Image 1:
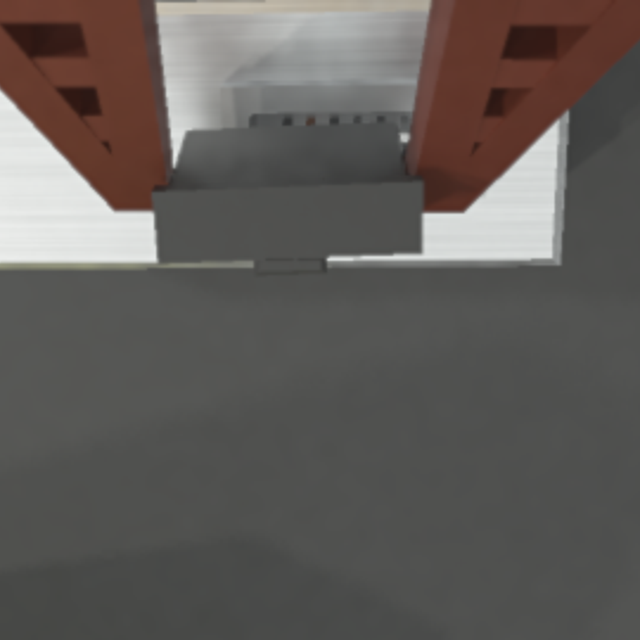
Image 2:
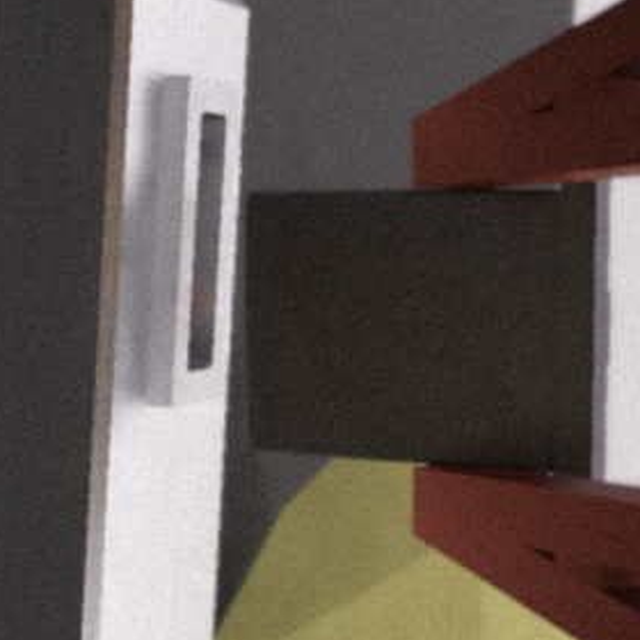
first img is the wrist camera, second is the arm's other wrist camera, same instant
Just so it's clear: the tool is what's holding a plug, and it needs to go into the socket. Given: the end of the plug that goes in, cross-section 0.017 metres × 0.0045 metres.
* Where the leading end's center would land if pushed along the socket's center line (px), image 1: (294,143)
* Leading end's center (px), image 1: (292,153)
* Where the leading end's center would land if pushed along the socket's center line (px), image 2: (203,315)
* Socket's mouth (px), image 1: (354,142)

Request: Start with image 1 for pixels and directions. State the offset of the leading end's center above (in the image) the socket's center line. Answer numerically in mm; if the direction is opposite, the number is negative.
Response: -0.1

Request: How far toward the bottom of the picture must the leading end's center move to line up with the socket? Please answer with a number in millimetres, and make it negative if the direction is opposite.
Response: -0.1
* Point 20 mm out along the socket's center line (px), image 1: (347,204)
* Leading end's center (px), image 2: (255,319)

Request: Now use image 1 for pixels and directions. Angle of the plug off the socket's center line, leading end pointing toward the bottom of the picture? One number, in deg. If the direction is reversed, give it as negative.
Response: 0
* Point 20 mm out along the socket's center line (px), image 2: (516,260)

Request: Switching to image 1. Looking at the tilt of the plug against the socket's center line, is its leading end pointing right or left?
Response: Left

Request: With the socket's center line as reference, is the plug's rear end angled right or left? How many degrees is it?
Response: 3 degrees right

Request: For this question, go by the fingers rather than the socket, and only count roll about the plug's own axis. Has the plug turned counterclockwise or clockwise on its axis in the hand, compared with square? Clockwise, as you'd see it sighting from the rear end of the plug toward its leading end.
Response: Counterclockwise
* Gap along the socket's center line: 3.7 mm
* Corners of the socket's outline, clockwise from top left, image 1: (248,113), (462,110), (460,171), (250,173)
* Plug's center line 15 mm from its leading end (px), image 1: (289,200)
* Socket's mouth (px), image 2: (207,242)

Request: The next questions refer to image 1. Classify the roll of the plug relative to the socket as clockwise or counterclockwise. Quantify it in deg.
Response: 1 degree counterclockwise

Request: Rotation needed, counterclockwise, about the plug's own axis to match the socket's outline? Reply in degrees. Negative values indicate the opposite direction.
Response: -1
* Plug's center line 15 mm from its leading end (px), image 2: (490,327)
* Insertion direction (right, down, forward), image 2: [-0.86, -0.07, 0.51]

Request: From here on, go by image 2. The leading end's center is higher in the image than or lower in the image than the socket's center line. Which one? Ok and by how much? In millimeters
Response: 4.9 mm lower

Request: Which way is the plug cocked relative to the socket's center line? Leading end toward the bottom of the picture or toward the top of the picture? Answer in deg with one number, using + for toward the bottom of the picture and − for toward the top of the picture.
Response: 3

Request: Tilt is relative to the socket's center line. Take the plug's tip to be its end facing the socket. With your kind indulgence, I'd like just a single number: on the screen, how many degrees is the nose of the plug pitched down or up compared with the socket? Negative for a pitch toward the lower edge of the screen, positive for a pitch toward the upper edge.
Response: -3°
